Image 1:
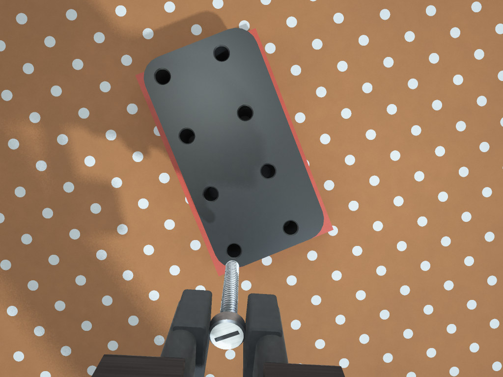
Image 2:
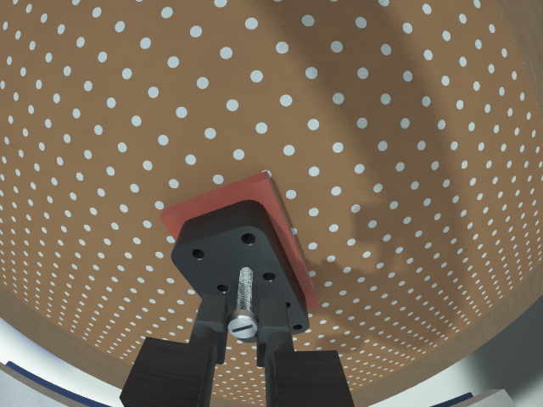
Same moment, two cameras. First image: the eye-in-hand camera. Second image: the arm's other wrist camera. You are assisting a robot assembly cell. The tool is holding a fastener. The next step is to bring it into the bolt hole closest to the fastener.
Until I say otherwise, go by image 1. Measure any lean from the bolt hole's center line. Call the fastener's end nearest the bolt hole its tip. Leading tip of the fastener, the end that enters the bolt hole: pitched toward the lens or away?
Toward the lens
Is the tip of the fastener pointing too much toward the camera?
Yes
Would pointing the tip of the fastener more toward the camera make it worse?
Yes
